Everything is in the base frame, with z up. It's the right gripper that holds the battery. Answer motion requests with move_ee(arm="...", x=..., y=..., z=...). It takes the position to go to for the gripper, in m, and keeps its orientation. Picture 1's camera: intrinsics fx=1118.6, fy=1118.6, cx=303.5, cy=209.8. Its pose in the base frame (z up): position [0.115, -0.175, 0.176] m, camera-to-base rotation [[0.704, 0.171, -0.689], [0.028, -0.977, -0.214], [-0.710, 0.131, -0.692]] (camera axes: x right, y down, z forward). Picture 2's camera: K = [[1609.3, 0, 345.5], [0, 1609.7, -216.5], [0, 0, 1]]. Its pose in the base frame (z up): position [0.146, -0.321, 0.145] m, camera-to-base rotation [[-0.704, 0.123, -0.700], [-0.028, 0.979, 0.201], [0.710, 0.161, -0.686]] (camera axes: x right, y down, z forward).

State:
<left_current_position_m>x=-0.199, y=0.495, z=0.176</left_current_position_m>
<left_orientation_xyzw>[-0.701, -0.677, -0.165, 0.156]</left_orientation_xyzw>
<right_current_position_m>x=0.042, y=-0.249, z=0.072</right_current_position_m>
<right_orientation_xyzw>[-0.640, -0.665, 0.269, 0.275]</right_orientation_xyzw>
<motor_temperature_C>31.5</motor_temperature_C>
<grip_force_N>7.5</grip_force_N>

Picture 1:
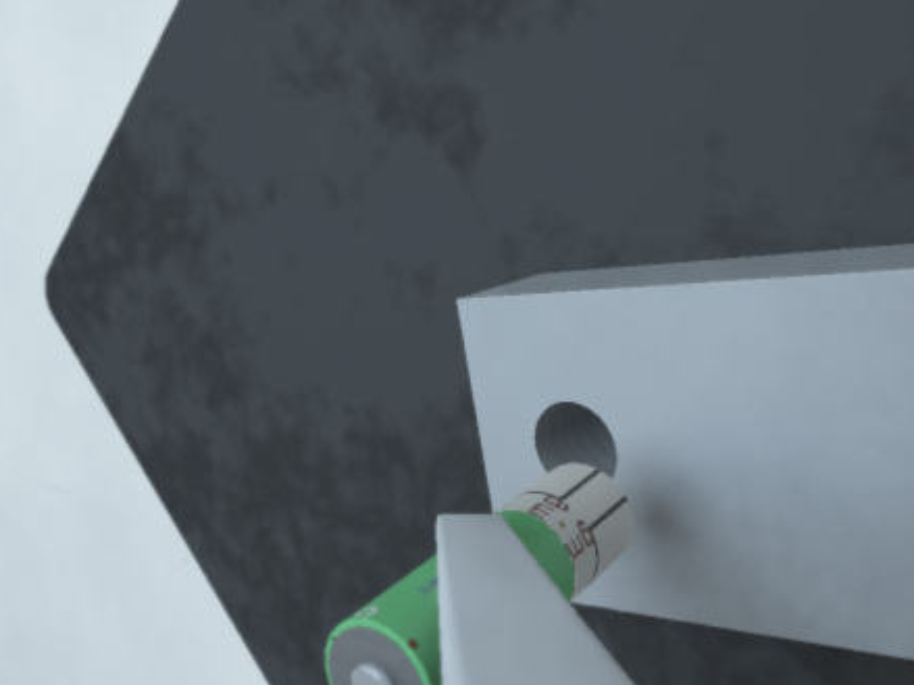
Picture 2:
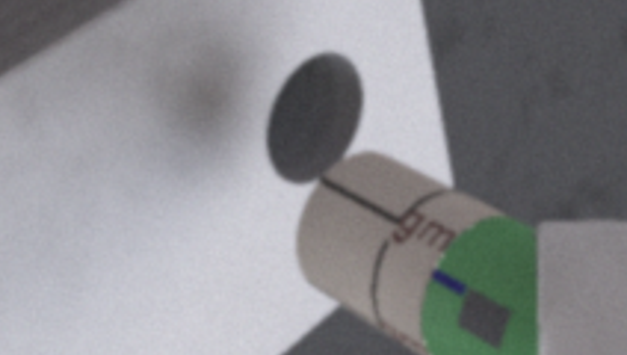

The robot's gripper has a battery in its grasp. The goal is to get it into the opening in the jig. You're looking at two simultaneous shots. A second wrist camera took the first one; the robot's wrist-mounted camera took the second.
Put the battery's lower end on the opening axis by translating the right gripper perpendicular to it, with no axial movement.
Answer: move_ee(arm="right", x=0.028, y=-0.250, z=0.072)

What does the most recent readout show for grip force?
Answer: 7.5 N

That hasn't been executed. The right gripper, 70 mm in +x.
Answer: move_ee(arm="right", x=0.112, y=-0.249, z=0.072)
